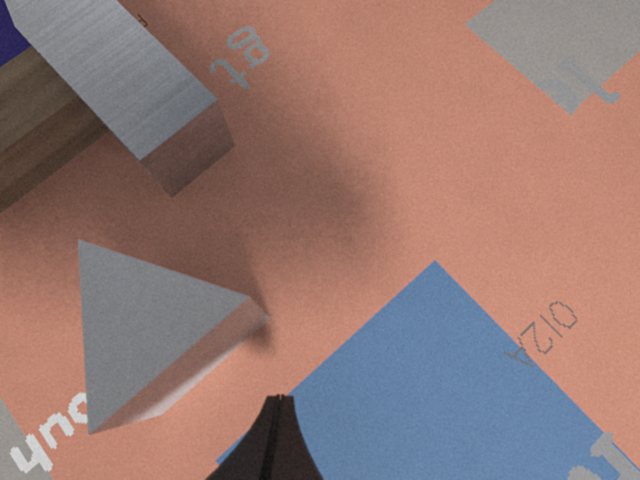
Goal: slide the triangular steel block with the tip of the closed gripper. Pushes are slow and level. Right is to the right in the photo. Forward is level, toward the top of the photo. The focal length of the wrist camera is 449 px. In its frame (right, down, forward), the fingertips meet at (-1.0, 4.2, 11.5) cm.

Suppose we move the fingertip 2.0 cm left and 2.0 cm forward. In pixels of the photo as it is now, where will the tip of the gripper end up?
(210, 322)

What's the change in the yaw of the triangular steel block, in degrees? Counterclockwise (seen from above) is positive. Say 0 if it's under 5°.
19
